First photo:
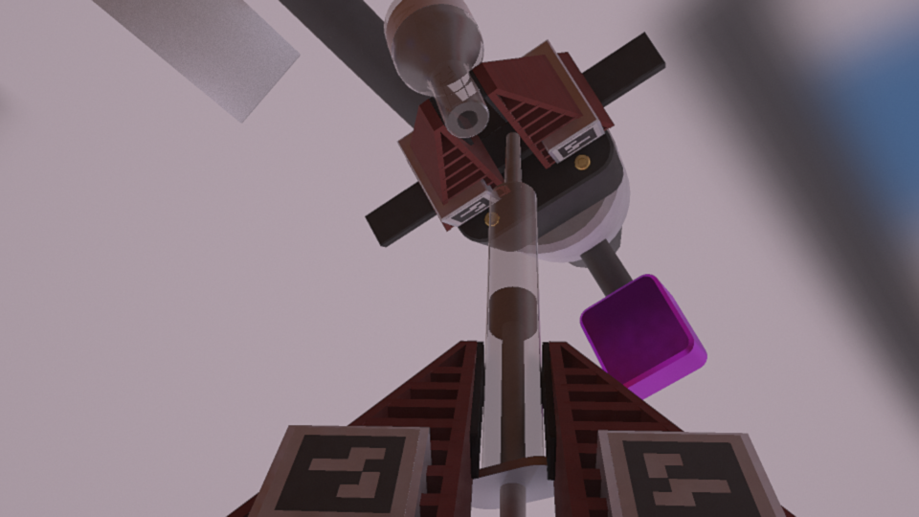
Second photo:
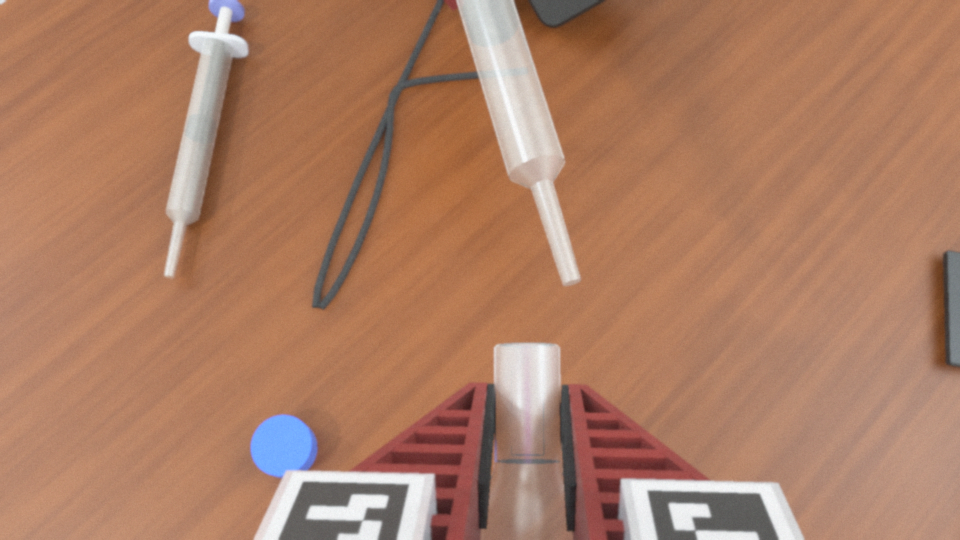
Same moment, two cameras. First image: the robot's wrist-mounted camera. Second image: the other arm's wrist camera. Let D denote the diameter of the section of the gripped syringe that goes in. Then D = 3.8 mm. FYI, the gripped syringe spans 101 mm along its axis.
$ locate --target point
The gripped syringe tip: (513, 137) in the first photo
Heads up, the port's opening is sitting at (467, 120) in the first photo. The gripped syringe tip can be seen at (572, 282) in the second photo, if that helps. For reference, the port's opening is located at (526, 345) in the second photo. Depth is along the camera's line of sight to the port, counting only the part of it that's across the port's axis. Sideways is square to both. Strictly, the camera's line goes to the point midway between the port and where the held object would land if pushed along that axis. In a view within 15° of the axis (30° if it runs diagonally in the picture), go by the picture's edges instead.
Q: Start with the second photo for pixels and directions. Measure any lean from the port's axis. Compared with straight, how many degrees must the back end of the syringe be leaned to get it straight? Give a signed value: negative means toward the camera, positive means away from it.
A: -6°

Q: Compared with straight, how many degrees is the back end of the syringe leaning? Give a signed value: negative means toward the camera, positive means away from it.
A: +6°

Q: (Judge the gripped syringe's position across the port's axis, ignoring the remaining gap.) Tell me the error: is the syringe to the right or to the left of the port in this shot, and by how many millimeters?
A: To the right, 7.6 millimeters

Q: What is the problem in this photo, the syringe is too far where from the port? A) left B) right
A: B

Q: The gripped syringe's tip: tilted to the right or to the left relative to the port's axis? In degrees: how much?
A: 15° right

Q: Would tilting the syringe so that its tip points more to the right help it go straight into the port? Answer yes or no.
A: no

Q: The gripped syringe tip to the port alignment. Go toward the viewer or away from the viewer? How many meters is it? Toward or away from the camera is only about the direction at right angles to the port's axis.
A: 0.0038 m away

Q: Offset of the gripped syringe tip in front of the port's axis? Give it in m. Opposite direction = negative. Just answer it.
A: 0.0038
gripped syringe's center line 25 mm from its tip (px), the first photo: (513, 212)
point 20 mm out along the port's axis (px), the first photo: (489, 170)
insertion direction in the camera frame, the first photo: [-0.23, -0.69, 0.68]
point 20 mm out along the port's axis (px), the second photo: (525, 227)
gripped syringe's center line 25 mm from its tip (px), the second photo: (530, 147)
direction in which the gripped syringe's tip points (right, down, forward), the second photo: [0.25, 0.92, -0.29]
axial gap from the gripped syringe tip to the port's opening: 0.0098 m
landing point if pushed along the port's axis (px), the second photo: (573, 343)
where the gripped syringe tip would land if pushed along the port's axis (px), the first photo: (501, 113)

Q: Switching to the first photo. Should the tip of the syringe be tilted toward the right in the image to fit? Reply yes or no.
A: no

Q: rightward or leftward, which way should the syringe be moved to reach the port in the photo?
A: leftward

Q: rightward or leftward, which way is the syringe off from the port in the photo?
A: rightward
